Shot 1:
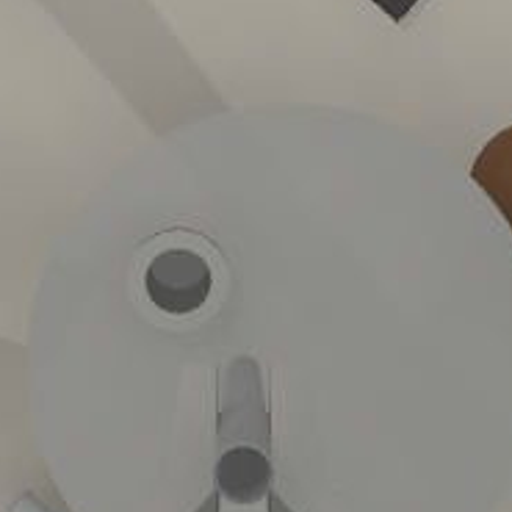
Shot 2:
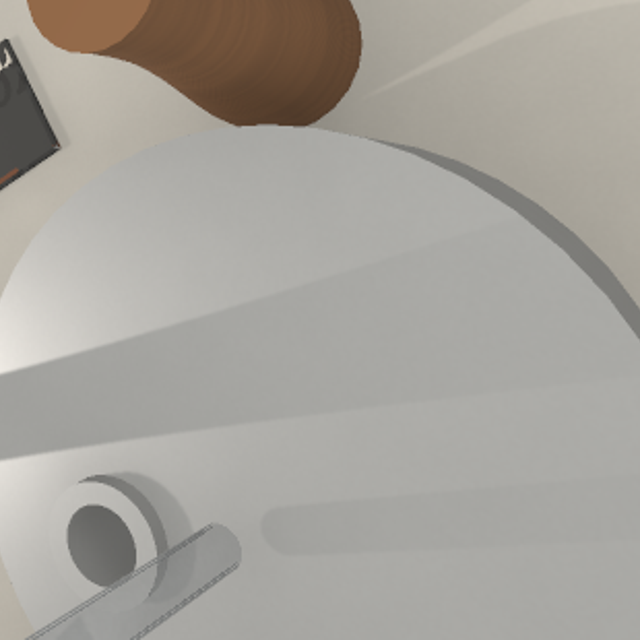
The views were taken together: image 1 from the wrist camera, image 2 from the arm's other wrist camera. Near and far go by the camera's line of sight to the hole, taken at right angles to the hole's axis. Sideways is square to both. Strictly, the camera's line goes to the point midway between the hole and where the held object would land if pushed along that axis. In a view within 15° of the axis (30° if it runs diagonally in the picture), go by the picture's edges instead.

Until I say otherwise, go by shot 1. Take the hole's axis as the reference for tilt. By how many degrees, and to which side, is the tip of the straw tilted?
3° to the right

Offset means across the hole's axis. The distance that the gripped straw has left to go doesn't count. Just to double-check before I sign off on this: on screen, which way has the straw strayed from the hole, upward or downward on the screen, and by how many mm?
Downward, 15.8 mm

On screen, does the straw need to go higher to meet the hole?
Yes

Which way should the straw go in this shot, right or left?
It should go left.

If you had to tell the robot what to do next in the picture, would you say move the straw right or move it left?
I'd say move it left.

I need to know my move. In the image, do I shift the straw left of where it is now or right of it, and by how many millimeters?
Left of it, 11.2 mm

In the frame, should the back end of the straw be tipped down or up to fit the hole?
down
